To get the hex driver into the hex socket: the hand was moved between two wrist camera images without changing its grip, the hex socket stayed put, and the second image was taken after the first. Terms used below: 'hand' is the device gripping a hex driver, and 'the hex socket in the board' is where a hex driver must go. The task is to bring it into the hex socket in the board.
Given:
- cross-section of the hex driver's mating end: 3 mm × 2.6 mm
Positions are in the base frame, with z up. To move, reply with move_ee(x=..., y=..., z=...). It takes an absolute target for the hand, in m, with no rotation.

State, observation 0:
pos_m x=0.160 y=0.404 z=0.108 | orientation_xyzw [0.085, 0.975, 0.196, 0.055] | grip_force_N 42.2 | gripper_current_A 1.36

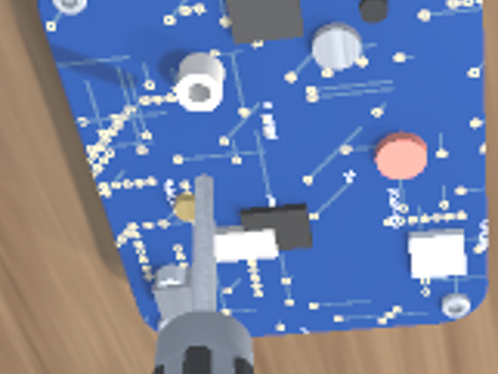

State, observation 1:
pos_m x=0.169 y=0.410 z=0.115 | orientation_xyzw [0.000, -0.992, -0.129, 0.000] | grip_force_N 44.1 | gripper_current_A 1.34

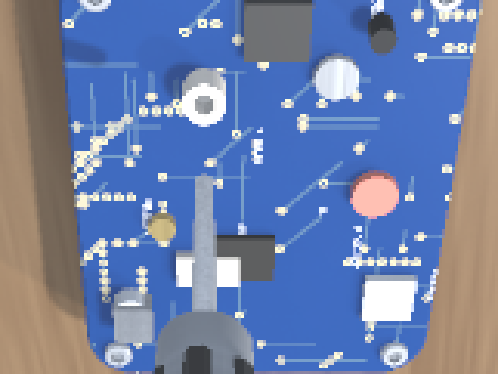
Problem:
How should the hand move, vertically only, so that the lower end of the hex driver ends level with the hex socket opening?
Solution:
move_ee(x=0.169, y=0.410, z=0.095)

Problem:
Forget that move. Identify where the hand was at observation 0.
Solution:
x=0.160 y=0.404 z=0.108

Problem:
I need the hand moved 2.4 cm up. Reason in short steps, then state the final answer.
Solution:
Now at x=0.169 y=0.410 z=0.115
Move by x=0.000 y=0.000 z=0.024
x: 0.169 + 0.000 = 0.169
y: 0.410 + 0.000 = 0.410
z: 0.115 + 0.024 = 0.139
Answer: move_ee(x=0.169, y=0.410, z=0.139)
